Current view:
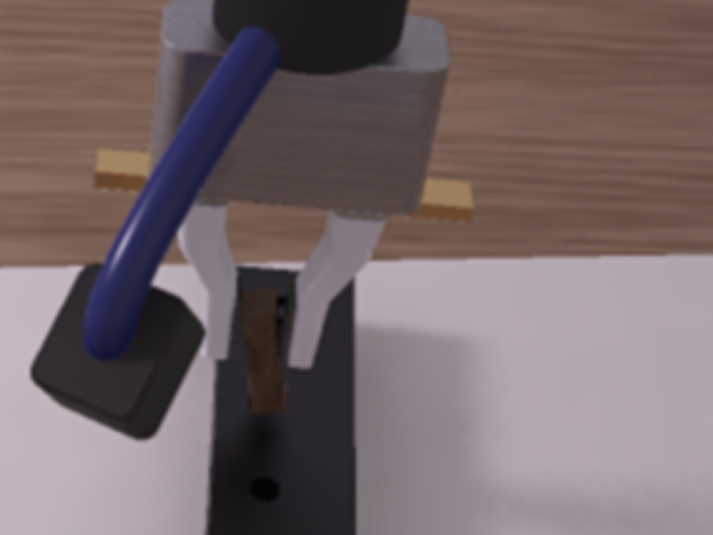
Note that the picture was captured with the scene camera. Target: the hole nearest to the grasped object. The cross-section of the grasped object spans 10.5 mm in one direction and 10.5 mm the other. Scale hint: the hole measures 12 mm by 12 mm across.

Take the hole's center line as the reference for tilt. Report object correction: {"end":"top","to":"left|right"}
{"end":"top","to":"right"}
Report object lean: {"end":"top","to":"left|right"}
{"end":"top","to":"left"}
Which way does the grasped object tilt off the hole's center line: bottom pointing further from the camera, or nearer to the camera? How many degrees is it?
Nearer, 1°
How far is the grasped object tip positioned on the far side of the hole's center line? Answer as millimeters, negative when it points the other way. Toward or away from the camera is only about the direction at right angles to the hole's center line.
-8.1
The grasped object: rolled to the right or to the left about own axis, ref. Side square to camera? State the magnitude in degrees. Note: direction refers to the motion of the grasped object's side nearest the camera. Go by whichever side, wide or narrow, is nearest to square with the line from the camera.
Left, 6°
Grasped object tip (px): (269, 401)
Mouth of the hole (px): (268, 396)
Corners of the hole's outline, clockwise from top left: (250, 381), (286, 384), (286, 412), (249, 409)
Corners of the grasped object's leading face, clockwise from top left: (253, 389), (286, 388), (285, 412), (252, 413)
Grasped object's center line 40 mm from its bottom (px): (259, 314)
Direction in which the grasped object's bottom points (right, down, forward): [0.19, 0.70, 0.69]
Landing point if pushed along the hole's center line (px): (266, 415)
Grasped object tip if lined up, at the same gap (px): (270, 382)
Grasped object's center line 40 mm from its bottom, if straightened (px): (282, 317)
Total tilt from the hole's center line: 11°
